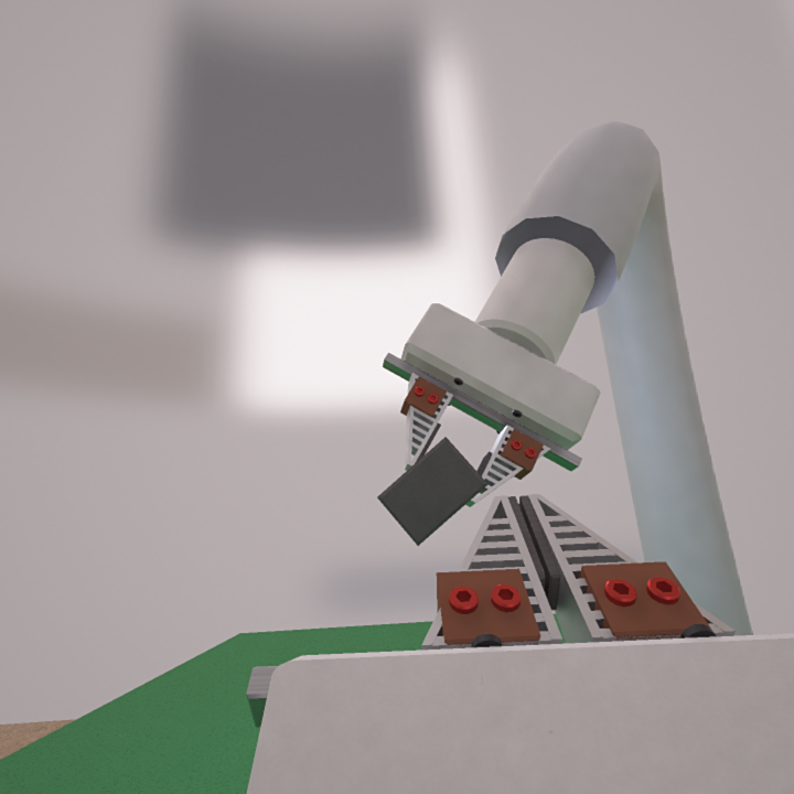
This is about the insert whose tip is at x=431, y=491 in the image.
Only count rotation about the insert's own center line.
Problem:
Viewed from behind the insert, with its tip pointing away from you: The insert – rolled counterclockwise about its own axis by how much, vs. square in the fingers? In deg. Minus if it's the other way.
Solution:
19.1
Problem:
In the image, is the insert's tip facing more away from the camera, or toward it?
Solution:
toward
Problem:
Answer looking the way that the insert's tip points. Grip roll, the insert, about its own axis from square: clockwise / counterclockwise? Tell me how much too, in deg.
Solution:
19.1° counterclockwise
